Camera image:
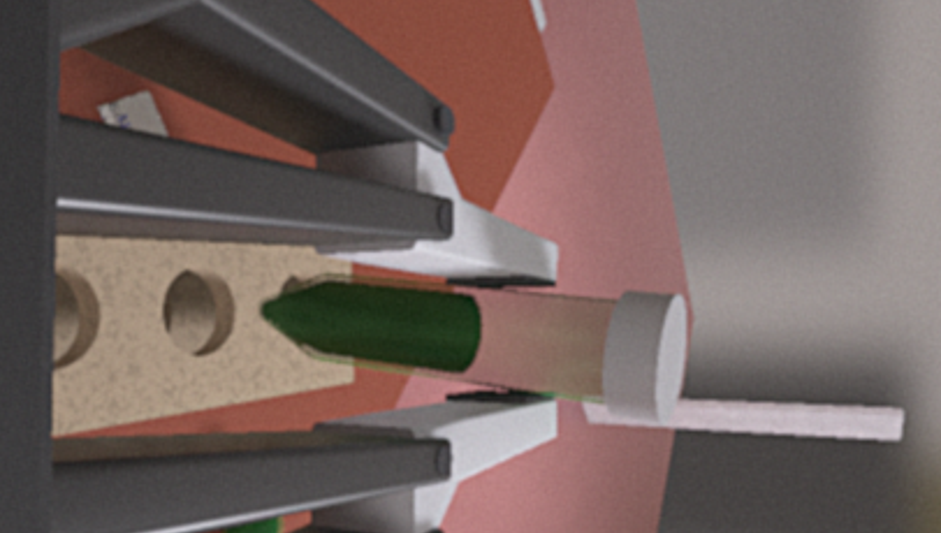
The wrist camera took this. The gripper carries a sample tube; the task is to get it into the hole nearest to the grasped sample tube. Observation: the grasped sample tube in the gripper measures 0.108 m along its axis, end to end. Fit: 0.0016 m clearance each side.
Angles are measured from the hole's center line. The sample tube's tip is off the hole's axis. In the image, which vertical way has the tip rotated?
Up

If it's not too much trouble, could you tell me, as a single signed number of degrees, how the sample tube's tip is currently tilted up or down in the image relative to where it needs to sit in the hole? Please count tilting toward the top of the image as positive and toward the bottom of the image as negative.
+6°

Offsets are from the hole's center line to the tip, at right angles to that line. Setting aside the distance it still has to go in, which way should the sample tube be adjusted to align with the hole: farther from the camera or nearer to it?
Farther
